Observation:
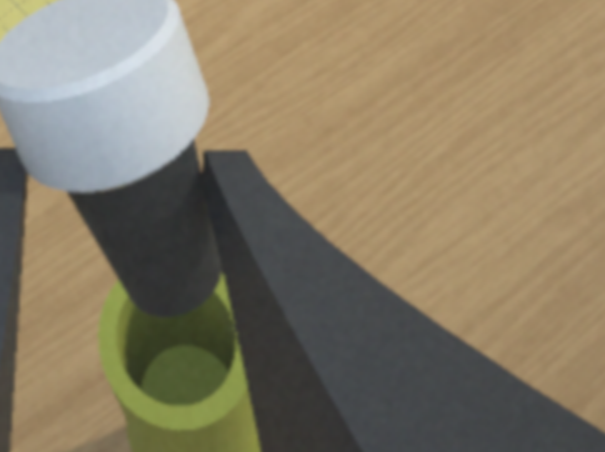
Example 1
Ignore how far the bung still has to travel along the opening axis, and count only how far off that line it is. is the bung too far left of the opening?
no
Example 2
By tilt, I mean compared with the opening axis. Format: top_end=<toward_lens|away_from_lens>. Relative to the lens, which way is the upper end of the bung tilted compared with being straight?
top_end=away_from_lens
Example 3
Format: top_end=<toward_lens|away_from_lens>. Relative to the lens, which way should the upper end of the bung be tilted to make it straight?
top_end=toward_lens
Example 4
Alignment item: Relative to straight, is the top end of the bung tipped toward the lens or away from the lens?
The top end is tipped 26.1° away from the lens.
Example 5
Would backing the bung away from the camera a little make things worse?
Yes
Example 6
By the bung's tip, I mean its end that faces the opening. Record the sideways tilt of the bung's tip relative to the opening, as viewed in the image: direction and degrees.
Right, 8.6°
